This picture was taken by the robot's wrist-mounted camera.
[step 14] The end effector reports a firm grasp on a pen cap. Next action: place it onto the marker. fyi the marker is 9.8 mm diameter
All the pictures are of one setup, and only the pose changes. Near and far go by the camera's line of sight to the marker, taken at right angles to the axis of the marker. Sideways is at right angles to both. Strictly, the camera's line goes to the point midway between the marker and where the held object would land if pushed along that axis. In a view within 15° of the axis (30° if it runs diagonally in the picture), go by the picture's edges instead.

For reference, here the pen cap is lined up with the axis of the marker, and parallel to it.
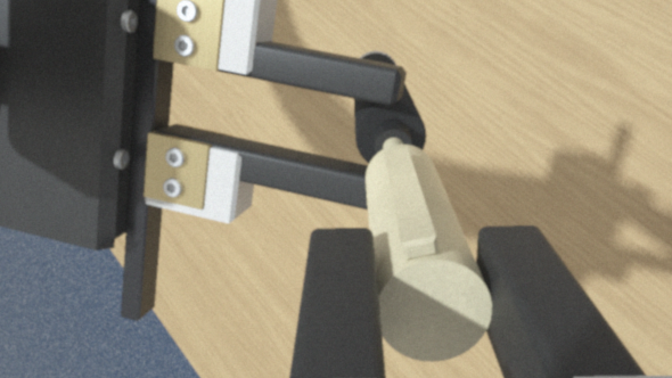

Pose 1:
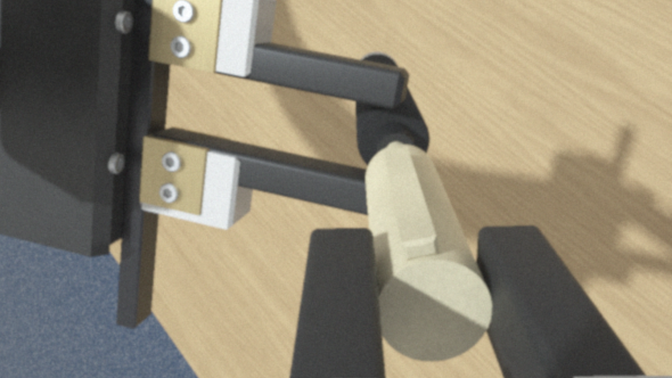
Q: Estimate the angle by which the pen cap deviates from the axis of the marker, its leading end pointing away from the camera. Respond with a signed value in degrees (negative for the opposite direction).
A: 0
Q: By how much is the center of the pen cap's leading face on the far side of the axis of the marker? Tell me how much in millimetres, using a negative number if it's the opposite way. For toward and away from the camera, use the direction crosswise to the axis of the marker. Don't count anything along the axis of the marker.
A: 0.1
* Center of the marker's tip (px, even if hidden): (398, 160)
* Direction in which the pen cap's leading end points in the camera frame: [-0.01, -0.35, 0.94]

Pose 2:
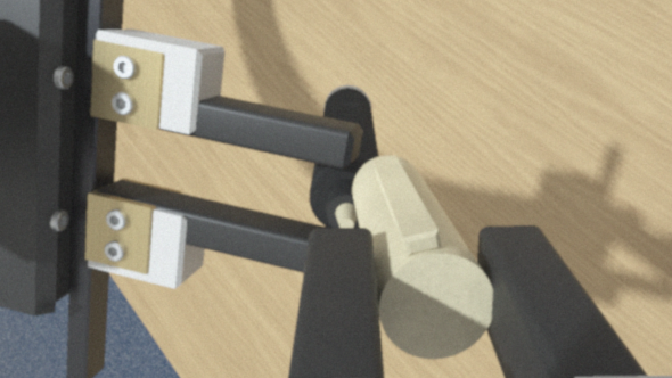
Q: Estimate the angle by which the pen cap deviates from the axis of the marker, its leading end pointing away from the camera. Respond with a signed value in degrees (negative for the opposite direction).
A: 3
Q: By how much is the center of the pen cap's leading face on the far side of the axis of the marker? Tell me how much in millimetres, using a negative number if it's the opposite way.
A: -7.9
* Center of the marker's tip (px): (346, 224)
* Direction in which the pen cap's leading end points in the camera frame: [-0.06, -0.29, 0.95]

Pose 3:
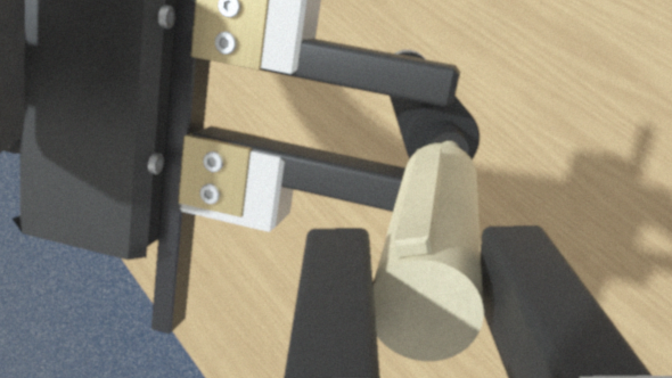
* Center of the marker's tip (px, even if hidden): (453, 160)
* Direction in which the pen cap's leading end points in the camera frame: [0.17, -0.35, 0.92]

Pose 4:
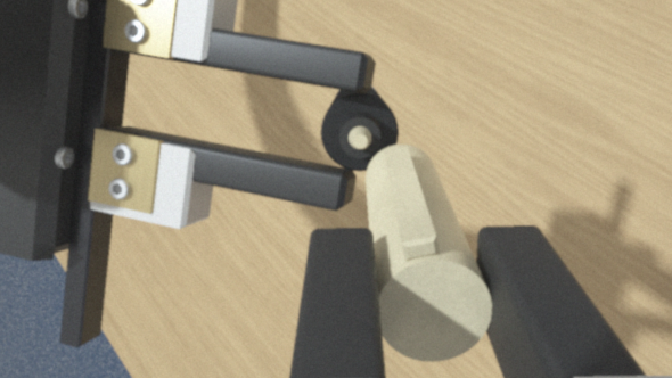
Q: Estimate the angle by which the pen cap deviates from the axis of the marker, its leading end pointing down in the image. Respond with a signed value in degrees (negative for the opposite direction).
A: -8
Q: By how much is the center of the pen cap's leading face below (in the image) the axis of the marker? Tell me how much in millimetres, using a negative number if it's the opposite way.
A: 7.1
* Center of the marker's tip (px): (360, 141)
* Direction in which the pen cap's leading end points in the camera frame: [-0.01, -0.35, 0.94]

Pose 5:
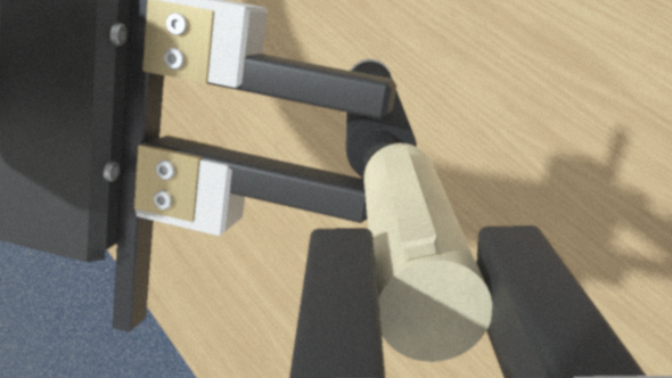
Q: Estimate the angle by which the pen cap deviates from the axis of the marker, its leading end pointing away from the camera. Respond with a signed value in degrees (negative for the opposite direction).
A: 0
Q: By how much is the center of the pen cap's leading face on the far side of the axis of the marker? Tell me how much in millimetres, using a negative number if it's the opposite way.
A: -2.4
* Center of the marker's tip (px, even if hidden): (384, 169)
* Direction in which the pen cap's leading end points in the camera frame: [-0.01, -0.35, 0.94]

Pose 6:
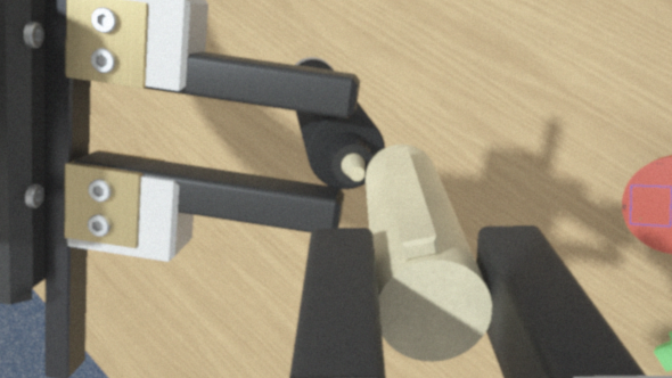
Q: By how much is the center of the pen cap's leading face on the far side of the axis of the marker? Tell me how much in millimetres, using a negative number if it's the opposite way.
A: 5.0
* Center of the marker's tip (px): (357, 174)
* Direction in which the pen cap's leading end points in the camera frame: [-0.01, -0.35, 0.94]
